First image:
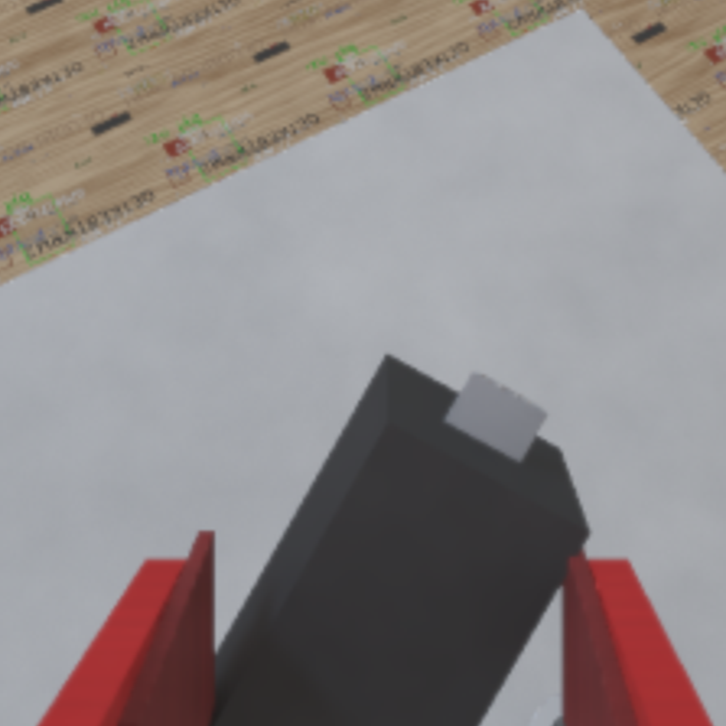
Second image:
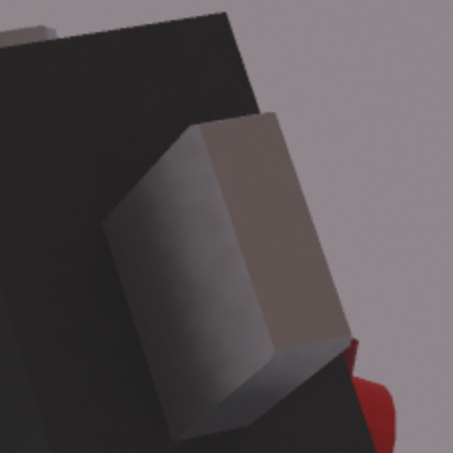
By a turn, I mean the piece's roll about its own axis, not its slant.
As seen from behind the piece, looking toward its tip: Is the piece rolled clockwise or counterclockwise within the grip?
clockwise

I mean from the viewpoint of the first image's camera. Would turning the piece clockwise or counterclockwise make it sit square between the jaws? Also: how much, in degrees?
counterclockwise, 30 degrees
